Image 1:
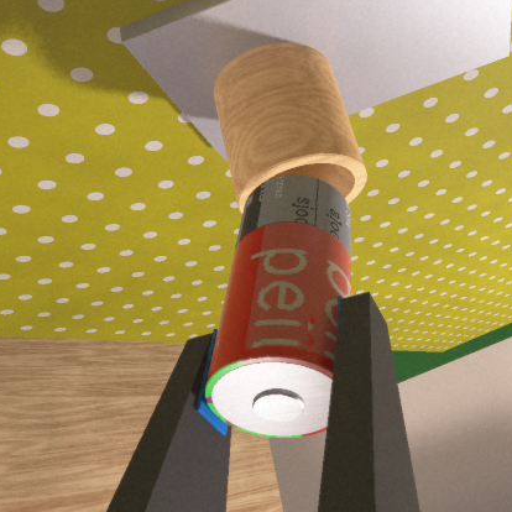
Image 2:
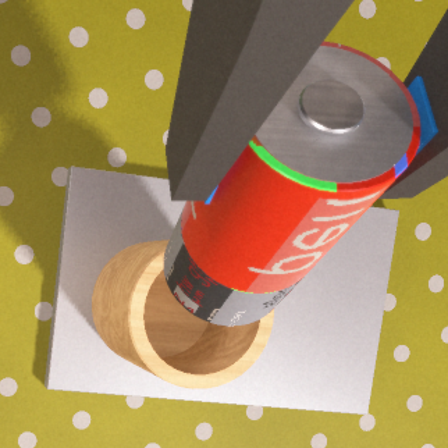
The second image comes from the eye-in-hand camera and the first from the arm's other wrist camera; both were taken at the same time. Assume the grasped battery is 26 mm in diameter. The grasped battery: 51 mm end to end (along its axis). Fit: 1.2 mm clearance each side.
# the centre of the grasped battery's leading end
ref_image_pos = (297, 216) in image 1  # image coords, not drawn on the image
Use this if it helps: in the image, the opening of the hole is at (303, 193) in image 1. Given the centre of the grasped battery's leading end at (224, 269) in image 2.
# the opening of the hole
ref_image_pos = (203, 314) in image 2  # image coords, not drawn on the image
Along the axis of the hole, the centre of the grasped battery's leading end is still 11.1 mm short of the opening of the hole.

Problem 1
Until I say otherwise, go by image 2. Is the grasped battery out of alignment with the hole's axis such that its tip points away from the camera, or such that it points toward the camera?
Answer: away
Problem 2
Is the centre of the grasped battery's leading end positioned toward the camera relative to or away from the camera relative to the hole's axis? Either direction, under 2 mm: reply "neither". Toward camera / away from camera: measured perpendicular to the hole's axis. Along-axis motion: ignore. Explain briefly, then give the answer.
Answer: Image 2: tip at (224, 269), hole at (203, 314)
Image 1: tip at (297, 216), hole at (303, 193)
Let g be the gap along the axis, d the offset away from image 2's camera, and s the offset downward in image 2
s ≈ -10.2 mm
In image 2 it looks 2.3 mm out along the axis: 0.39 g + 0.92 d + 0.08 s = 2.3
In image 1 it looks 5.1 mm out along the axis: 0.88 g - 0.07 d + 0.47 s = 5.1
Solving: g = 11.1 mm, d = -1.3 mm
Final answer: neither
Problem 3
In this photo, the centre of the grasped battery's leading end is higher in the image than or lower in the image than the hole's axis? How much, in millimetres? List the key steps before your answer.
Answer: Tip at (224, 269), hole at (203, 314)
Gap along the axis ≈ 11.1 mm
Pushed straight in, it lands at (203, 268)
Its miss has a component of 44.8 px up in the image
Scale that way ≈ 4.38 px/mm
Offset = 44.8 / 4.38 = 10.2 mm
Final answer: 10.2 mm higher
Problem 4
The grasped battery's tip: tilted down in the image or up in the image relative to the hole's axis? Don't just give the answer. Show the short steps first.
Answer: Tip at (224, 269)
50 mm back along its center line: (328, 110)
If it were straight, that would be at (381, 273)
The difference has a component of 162.0 px up in the image
At about 7.42 px/mm, that's 162.0 / 7.42 = 21.8 mm
Its tail end leans asin(21.8 / 50) = 26° that way, so its tip points down in the image
Final answer: down
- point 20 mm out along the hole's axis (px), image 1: (322, 260)
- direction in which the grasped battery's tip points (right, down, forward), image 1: [0.01, -0.65, 0.76]
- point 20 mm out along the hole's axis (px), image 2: (242, 321)
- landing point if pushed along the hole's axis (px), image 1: (287, 178)
